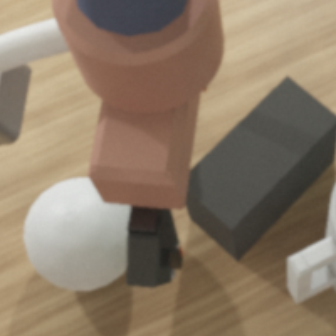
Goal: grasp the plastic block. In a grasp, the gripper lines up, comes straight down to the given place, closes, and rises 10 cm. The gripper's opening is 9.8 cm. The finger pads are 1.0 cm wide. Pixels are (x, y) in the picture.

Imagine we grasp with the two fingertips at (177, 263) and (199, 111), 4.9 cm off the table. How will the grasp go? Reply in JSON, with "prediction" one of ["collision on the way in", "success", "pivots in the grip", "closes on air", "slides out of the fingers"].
{"prediction": "slides out of the fingers"}
